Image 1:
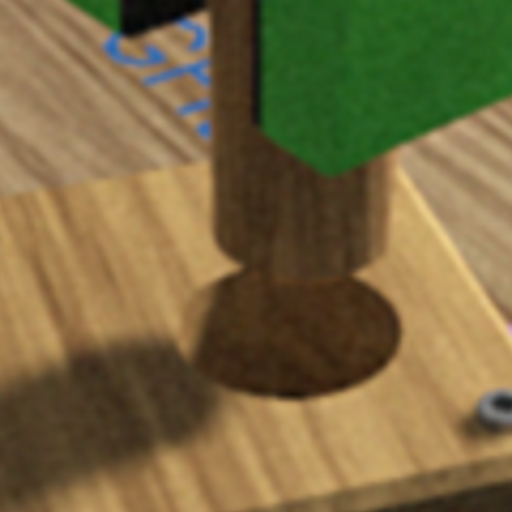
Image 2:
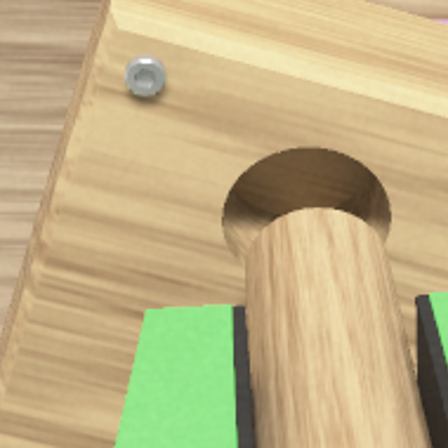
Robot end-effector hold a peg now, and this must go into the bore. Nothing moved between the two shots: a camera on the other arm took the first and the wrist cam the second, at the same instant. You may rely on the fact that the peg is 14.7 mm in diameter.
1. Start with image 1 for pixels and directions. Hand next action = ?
It's lined up and straight, so push it straight in.
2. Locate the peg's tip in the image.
(302, 243)
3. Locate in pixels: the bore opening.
(289, 328)
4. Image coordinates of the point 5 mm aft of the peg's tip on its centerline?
(303, 191)
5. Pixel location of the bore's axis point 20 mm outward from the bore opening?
(291, 121)
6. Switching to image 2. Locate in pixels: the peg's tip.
(315, 258)
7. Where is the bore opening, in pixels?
(306, 220)
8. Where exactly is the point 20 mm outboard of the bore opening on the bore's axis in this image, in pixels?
(323, 345)
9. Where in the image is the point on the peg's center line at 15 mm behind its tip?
(329, 360)
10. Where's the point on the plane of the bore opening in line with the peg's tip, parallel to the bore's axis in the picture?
(308, 212)
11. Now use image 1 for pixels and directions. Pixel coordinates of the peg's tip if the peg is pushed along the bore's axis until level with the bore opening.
(301, 325)
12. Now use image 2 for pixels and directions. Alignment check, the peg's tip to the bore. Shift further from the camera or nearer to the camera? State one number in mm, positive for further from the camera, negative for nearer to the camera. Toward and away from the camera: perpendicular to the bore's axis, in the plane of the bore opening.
1.0
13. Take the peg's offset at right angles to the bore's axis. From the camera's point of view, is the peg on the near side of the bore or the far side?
The near side.
